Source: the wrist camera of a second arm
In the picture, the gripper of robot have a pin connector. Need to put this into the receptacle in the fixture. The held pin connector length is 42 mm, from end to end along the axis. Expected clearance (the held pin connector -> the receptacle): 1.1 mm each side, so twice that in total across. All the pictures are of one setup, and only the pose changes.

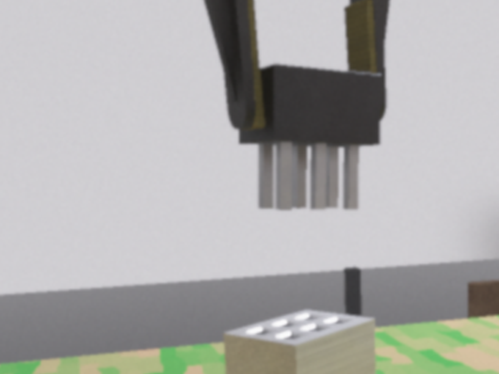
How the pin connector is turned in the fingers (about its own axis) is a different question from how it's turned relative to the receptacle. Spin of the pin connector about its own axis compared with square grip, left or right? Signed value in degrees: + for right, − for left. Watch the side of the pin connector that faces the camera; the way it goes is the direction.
0
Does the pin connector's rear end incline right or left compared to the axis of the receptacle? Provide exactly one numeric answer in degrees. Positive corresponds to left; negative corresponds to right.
-2
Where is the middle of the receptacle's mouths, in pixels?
(301, 325)
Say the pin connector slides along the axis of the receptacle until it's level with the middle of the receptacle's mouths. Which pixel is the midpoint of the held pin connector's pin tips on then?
(311, 322)
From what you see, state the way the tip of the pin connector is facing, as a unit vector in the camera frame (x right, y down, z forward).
[-0.01, 0.99, 0.14]

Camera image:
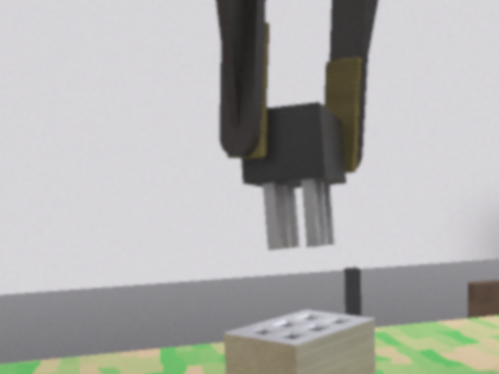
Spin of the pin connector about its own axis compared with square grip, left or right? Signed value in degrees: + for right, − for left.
26
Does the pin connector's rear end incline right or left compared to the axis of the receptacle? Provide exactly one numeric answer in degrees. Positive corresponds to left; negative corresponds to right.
3
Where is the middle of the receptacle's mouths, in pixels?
(301, 325)
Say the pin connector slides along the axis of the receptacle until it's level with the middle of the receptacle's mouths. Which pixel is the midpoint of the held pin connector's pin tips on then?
(305, 323)
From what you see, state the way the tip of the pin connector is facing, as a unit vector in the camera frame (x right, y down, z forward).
[0.08, 1.00, 0.06]
